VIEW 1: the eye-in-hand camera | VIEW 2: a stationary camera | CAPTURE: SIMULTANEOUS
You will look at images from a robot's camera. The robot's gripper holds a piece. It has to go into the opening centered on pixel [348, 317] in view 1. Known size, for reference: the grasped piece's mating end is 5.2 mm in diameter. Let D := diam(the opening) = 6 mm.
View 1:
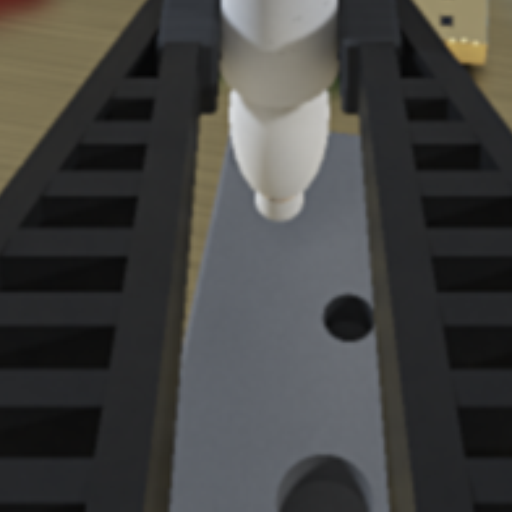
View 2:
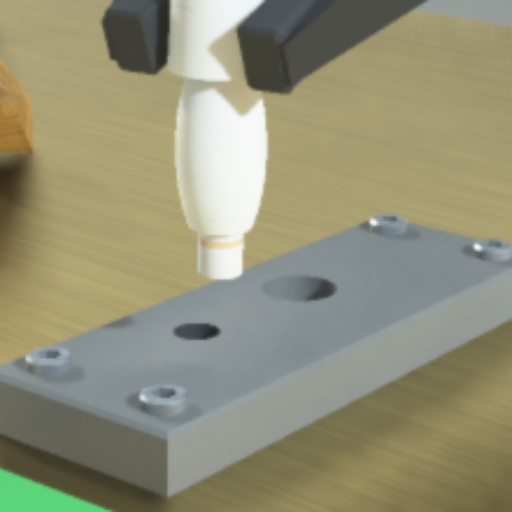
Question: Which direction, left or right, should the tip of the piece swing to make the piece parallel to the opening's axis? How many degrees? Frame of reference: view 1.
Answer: 0 degrees

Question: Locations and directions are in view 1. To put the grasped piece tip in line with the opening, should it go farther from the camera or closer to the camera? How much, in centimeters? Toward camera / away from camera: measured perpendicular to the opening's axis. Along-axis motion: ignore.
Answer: closer, 0.71 cm
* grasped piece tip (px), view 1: (279, 201)
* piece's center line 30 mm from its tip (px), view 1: (279, 25)
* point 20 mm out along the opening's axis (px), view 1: (354, 214)
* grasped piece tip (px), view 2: (220, 272)
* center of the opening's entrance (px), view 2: (196, 331)
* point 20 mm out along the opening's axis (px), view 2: (197, 178)
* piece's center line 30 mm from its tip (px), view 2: (221, 23)
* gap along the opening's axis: 1.14 cm
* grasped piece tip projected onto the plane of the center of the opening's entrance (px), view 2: (219, 363)
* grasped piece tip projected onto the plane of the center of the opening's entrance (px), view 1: (279, 259)

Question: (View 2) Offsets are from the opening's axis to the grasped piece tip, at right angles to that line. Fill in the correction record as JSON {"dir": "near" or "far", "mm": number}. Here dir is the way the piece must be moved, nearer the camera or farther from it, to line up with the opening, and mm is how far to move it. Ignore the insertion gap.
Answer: {"dir": "far", "mm": 10.5}

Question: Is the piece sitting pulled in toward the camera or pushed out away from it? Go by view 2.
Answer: Pulled in toward the camera, 10.5 mm.

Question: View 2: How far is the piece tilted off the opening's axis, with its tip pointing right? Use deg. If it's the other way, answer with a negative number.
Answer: 0
